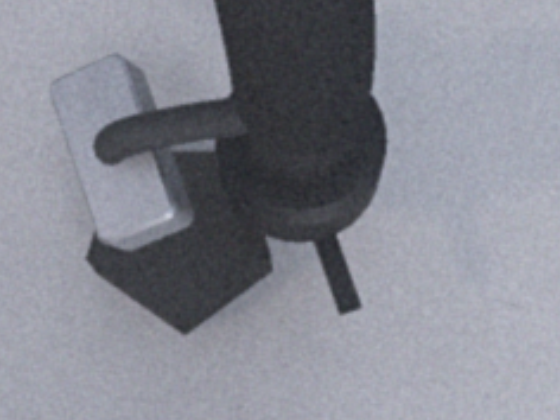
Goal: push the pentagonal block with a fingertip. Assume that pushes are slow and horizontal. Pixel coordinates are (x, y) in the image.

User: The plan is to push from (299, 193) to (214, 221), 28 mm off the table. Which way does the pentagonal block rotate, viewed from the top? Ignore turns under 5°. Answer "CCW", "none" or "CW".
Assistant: none
